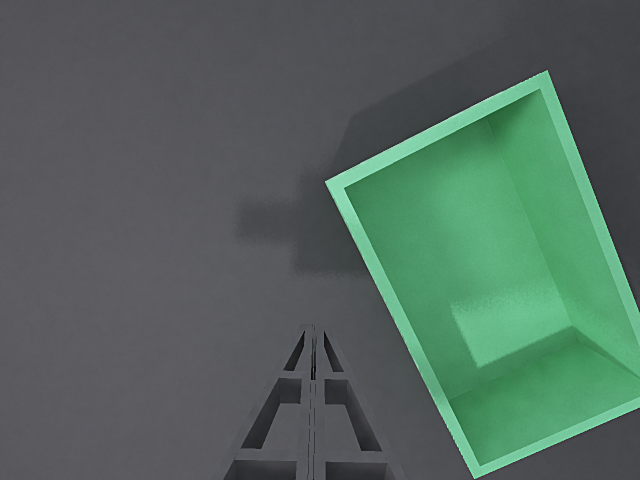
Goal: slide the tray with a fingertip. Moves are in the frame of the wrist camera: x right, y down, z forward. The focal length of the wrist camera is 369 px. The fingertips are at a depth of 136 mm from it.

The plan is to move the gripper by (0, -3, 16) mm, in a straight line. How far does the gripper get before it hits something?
All the way

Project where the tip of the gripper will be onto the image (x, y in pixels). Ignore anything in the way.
(314, 314)

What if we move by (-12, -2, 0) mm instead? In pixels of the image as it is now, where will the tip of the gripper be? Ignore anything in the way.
(282, 326)

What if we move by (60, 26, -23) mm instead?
(509, 432)

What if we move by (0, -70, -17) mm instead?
(313, 126)

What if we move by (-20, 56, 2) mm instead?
(261, 479)

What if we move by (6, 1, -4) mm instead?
(332, 337)
